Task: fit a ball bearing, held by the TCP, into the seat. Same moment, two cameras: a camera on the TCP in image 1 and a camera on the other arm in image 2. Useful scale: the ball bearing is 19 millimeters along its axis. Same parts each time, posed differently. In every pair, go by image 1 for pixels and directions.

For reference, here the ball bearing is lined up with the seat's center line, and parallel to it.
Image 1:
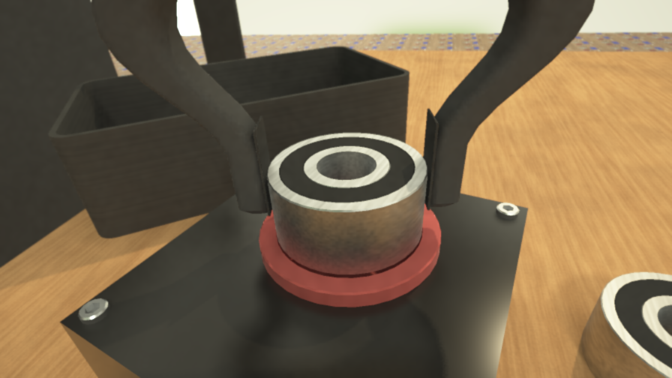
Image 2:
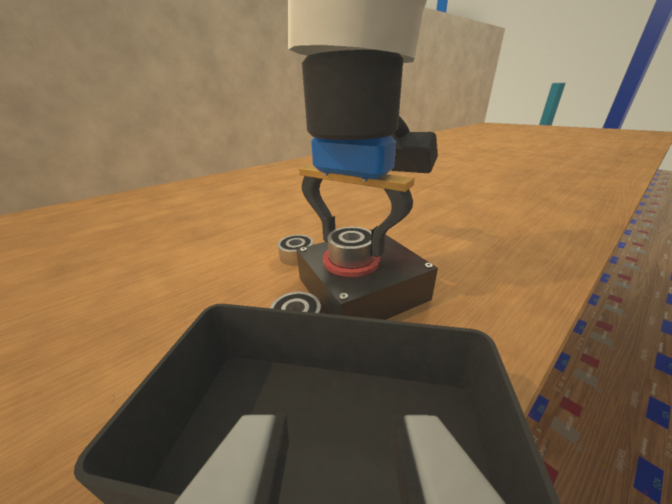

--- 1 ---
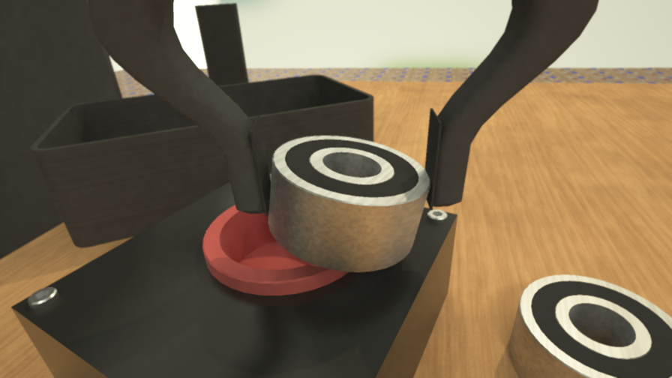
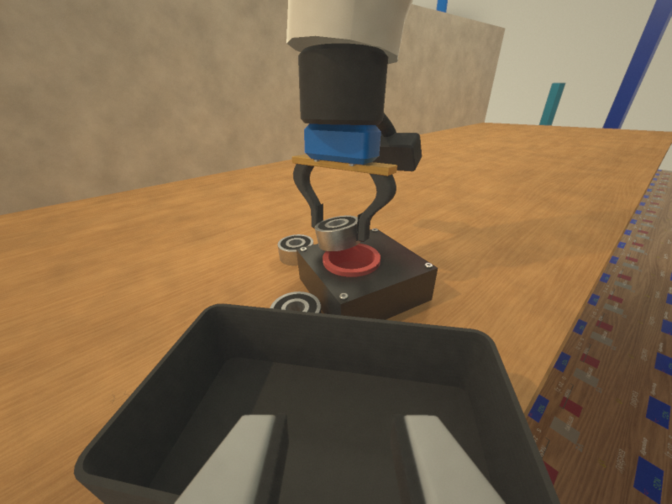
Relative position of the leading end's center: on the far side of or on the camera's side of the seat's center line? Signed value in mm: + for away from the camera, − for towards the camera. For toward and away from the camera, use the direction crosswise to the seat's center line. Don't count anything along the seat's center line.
-10
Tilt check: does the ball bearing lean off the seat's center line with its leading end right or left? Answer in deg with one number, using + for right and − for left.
-11
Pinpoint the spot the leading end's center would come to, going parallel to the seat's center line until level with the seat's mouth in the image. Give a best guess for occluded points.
(342, 240)
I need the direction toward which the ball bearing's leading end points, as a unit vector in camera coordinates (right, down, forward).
[-0.14, 0.88, 0.46]

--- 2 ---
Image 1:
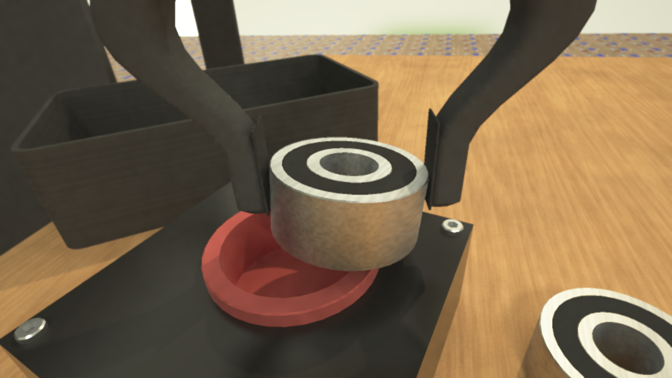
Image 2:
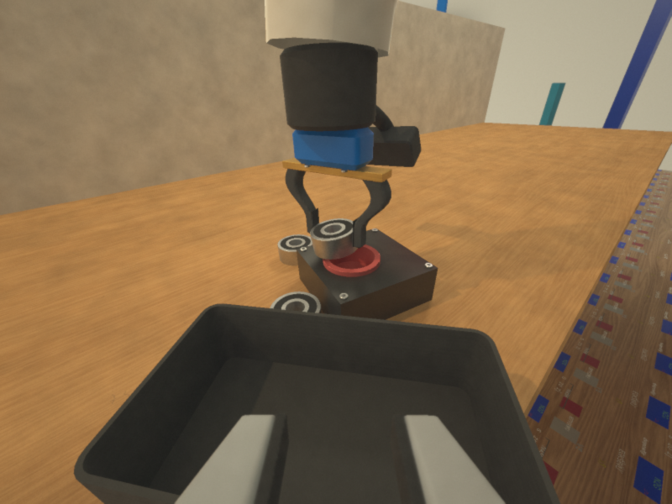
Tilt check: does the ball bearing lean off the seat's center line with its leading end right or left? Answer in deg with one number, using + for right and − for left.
-7
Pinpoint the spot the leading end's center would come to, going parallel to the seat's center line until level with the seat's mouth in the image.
(345, 238)
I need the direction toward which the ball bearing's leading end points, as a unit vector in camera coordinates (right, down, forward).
[-0.06, 0.89, 0.45]

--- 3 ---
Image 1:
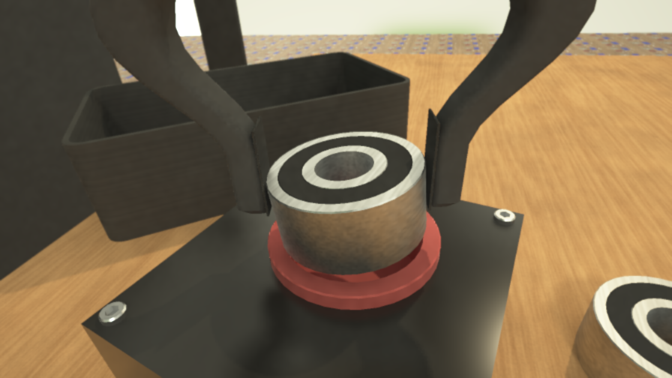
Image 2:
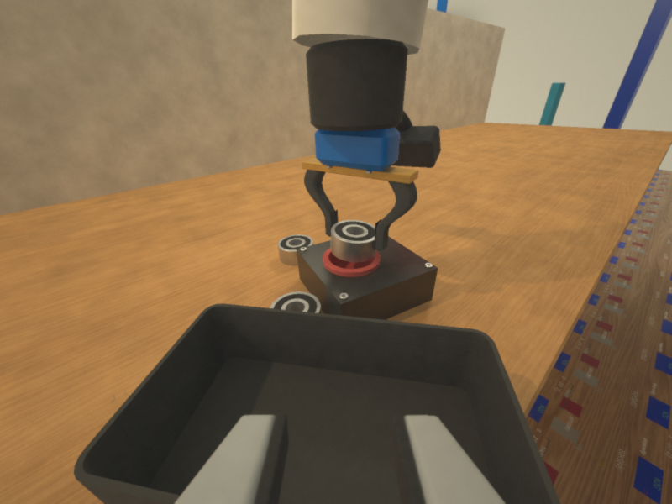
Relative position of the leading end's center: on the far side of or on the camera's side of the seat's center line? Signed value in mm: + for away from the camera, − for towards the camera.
-3
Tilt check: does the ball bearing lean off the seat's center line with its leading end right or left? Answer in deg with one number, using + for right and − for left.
5
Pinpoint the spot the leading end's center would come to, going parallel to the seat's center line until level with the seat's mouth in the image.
(353, 237)
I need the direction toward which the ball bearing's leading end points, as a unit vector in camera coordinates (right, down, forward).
[0.14, 0.84, 0.53]

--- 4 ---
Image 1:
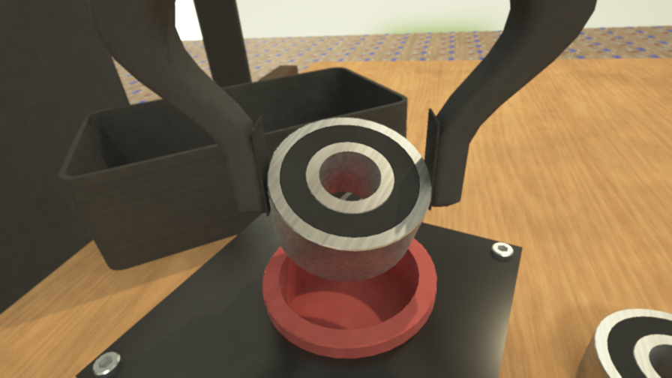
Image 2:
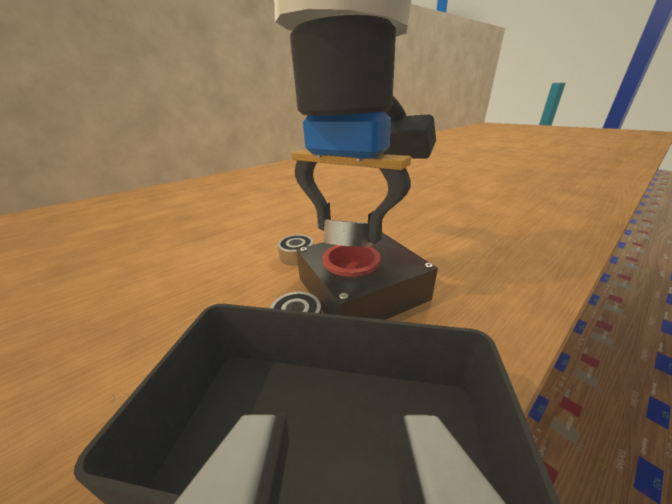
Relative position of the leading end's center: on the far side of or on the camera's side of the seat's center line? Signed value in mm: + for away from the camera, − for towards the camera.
7
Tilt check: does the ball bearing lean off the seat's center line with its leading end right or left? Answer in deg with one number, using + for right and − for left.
-7
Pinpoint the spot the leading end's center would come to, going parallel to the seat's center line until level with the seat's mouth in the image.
(347, 254)
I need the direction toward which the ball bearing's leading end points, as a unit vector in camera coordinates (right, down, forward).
[-0.06, 0.57, 0.82]
